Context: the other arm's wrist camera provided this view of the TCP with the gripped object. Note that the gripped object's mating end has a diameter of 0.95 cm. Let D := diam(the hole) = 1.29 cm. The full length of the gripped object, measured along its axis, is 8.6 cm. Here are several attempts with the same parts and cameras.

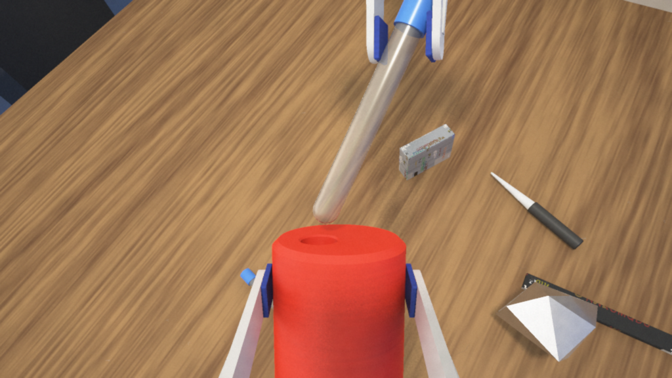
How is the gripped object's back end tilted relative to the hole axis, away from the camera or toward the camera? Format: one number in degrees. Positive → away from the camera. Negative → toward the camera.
0
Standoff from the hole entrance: 5 mm

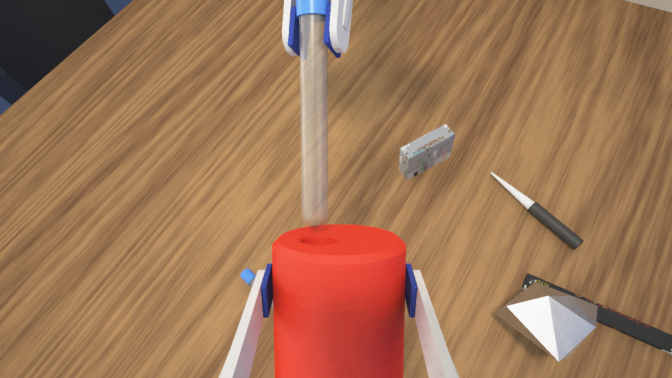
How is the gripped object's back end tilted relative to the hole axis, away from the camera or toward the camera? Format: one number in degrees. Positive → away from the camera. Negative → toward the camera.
0
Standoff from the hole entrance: 3 mm

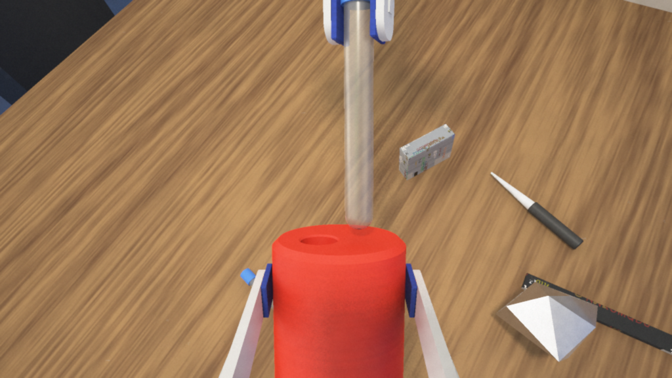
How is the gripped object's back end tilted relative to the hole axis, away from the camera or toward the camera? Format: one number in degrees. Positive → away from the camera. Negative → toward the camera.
0
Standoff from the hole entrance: 4 mm

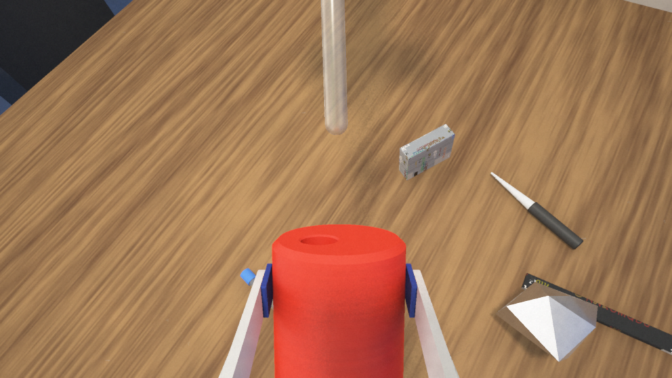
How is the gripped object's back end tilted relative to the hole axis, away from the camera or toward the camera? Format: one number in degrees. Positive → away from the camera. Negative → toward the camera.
+1
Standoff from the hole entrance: 36 mm

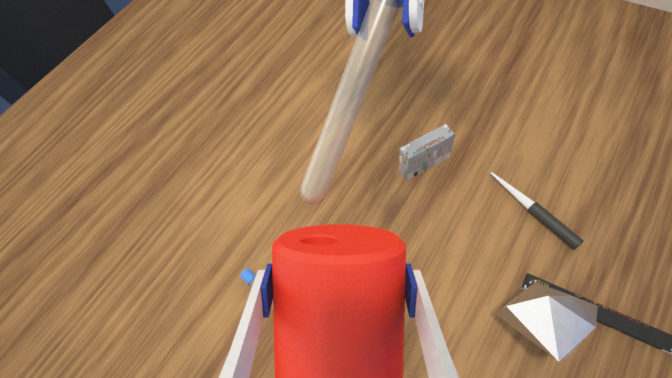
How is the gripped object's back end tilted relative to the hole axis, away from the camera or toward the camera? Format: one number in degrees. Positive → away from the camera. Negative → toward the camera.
-3
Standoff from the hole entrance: 12 mm

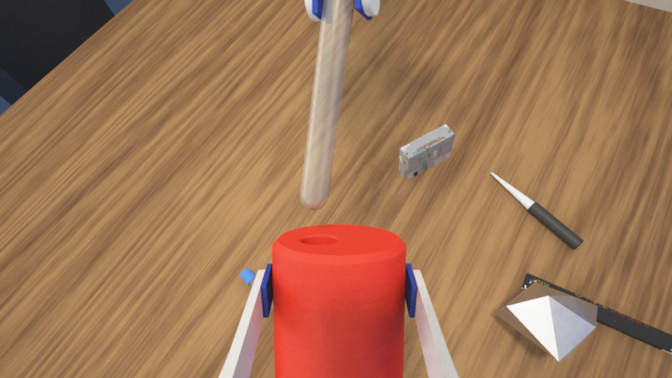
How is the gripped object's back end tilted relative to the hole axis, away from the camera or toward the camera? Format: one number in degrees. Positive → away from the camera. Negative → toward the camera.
-3
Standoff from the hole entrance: 11 mm

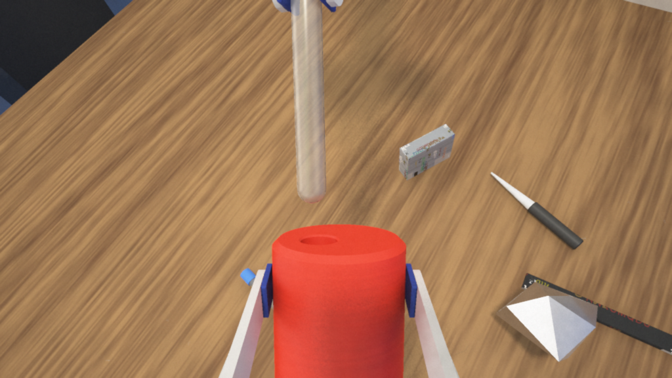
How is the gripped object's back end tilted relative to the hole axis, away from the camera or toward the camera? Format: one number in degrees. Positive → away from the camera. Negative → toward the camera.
0
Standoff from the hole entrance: 14 mm
